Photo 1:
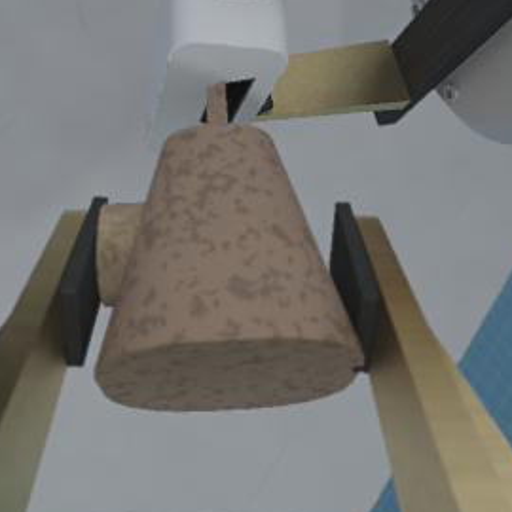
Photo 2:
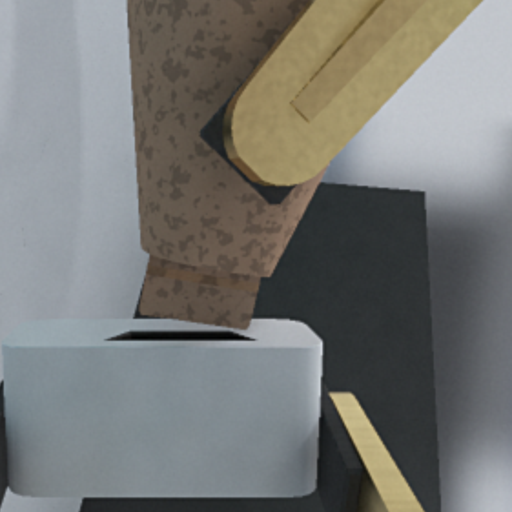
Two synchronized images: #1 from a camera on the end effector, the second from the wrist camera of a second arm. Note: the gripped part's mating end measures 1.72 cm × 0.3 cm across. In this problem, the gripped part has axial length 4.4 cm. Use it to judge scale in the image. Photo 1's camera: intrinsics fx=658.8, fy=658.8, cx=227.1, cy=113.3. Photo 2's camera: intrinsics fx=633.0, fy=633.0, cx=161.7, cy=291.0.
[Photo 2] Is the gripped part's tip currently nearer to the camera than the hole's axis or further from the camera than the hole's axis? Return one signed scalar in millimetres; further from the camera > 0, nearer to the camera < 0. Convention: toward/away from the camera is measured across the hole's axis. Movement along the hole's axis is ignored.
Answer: 1.8
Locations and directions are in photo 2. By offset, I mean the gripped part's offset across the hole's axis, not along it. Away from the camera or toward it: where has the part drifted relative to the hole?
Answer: Away from it
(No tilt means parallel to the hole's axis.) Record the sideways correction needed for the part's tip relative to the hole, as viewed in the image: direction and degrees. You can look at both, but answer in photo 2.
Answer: Right, 11°
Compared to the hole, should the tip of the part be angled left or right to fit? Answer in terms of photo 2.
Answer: Right.
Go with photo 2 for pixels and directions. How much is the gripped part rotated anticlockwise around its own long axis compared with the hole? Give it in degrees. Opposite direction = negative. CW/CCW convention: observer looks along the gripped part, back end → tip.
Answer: 11
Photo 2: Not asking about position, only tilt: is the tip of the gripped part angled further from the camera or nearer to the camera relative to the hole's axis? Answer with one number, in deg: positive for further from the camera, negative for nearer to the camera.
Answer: -1
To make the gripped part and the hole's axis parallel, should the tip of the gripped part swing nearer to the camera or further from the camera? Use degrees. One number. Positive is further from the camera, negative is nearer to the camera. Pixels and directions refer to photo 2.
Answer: 1
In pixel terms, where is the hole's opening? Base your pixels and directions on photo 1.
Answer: [223, 105]
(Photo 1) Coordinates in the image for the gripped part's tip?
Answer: [215, 110]
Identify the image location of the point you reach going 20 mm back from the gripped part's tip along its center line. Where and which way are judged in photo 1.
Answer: [221, 217]
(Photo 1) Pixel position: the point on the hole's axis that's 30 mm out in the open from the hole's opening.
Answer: [225, 280]
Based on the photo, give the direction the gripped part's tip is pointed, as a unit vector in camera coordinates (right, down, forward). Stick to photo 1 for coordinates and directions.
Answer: [-0.05, -0.81, 0.58]
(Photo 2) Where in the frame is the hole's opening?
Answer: [180, 335]
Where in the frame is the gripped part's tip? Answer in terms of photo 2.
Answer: [191, 320]
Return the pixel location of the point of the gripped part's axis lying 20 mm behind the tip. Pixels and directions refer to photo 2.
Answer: [219, 187]
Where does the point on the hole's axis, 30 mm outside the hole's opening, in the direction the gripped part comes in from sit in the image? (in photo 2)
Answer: [181, 126]
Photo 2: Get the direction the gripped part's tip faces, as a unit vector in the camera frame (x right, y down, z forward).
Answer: [-0.19, 0.97, 0.16]
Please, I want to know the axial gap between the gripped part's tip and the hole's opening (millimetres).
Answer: 2.0
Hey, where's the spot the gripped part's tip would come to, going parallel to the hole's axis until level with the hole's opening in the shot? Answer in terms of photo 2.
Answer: [191, 332]
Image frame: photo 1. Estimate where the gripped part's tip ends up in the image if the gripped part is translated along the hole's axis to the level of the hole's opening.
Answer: [215, 100]
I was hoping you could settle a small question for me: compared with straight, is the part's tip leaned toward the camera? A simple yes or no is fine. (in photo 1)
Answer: No
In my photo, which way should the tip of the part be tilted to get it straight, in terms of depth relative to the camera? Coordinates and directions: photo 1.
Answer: Toward the camera
